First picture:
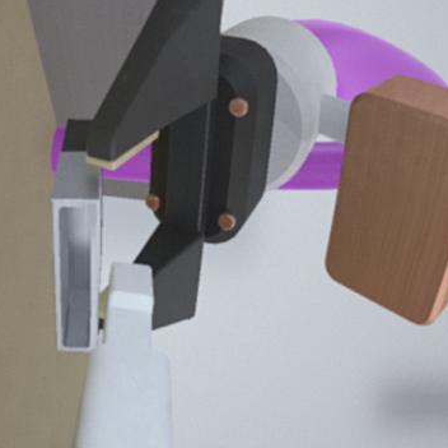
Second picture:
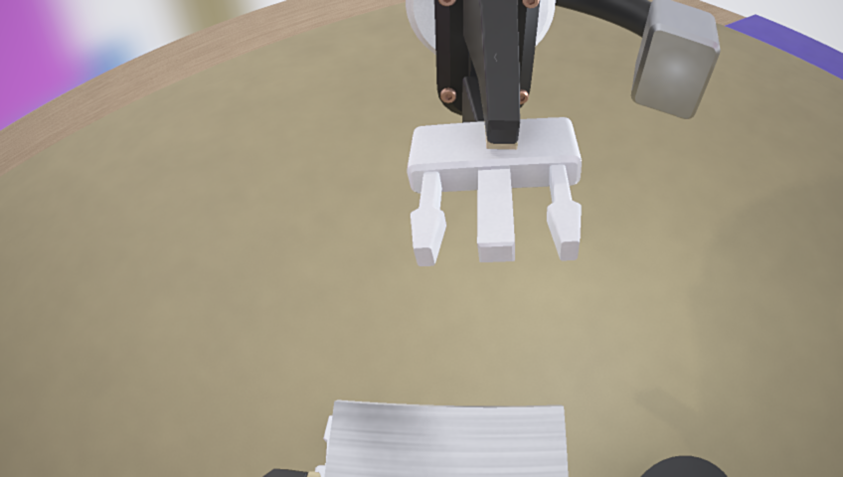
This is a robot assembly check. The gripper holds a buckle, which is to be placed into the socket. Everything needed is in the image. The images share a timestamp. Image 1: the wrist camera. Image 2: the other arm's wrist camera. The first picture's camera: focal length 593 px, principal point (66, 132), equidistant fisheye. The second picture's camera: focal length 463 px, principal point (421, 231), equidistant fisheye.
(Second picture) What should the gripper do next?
Swing the buckle's back end 3° nearer to the camera, pivoting on its leading end. Turn it 7° anticlockwise, as seen from its back end. Move the buckle 8.2 mm to the left and 6.9 mm further from the camera. Then guide it straight in.
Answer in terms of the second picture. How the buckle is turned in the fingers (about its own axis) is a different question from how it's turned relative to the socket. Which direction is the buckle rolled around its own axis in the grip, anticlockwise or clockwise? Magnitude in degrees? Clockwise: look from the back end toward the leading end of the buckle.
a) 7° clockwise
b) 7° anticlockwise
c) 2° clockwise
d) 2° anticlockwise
a
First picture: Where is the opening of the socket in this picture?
(75, 283)
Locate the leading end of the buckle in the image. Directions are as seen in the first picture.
(114, 347)
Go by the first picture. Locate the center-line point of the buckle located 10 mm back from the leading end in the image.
(110, 395)
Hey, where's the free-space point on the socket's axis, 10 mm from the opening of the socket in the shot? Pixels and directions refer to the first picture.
(71, 316)
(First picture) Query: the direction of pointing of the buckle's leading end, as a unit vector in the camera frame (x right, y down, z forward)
[0.12, -0.33, 0.94]
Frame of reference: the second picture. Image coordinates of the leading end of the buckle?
(496, 254)
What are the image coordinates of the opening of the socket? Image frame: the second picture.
(448, 412)
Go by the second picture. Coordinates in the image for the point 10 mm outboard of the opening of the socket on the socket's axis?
(450, 357)
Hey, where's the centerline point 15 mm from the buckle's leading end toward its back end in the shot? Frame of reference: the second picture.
(495, 195)
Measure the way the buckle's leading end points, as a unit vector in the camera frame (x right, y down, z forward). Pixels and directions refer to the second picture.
[-0.09, 0.74, -0.66]
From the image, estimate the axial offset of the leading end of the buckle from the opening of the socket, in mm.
26.5
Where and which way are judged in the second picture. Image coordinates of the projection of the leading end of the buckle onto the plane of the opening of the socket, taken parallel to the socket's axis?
(502, 398)
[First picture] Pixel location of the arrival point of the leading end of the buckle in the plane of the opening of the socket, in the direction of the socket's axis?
(115, 249)
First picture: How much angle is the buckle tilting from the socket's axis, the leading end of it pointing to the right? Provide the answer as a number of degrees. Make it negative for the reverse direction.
3
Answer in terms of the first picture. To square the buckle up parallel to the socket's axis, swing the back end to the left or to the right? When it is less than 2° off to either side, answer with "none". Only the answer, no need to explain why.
Right
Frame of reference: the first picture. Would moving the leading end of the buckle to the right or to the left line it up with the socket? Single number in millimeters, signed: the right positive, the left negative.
-7.1
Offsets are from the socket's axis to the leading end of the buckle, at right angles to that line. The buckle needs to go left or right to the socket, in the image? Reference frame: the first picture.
Left
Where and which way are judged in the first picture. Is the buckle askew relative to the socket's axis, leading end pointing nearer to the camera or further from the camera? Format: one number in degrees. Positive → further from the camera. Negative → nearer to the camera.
2
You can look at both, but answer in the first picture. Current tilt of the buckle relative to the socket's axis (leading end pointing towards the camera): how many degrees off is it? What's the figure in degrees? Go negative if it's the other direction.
-2
